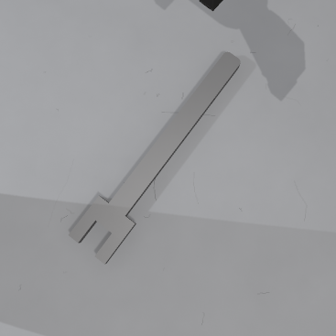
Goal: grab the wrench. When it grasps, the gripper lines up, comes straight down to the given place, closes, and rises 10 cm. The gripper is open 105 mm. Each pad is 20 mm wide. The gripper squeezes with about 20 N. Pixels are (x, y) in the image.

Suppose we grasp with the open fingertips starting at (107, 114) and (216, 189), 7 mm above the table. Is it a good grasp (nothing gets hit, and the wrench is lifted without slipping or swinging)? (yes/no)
yes
